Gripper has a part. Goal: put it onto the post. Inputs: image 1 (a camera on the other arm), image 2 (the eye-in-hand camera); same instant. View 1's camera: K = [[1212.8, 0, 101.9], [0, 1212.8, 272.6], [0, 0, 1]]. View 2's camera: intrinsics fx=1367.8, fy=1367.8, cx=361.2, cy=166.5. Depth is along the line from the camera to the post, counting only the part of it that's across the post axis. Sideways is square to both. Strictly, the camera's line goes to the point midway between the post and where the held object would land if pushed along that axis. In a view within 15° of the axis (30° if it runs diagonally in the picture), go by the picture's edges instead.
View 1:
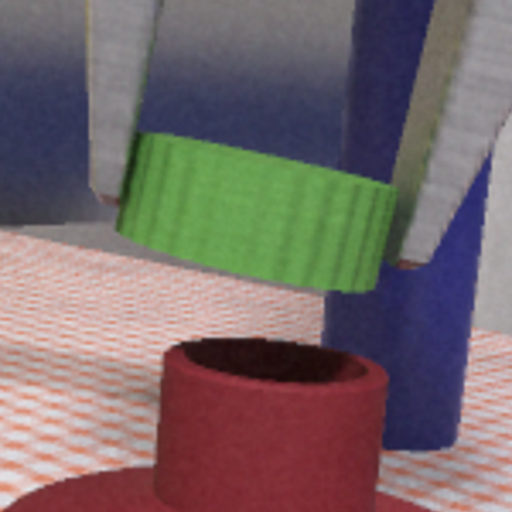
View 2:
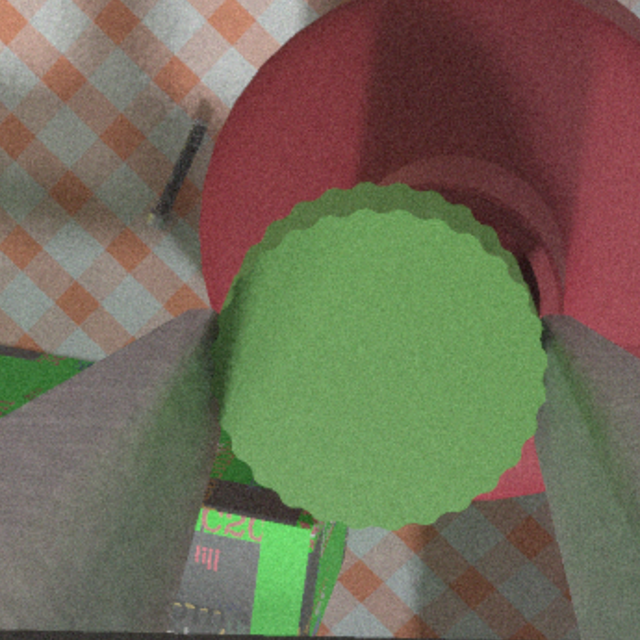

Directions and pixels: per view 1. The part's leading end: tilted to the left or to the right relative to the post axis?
left

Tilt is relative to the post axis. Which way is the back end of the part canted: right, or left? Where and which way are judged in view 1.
It's canted right.
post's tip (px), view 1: (274, 360)
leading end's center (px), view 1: (243, 256)
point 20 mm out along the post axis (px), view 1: (289, 207)
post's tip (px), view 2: (439, 304)
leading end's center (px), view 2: (379, 333)
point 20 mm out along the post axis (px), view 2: (419, 358)
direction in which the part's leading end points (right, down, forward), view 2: [0.02, -0.20, 0.98]
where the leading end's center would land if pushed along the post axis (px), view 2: (395, 299)
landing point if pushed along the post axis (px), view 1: (234, 357)

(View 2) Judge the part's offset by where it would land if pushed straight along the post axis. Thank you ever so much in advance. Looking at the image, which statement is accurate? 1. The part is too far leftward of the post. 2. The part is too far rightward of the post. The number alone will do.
1
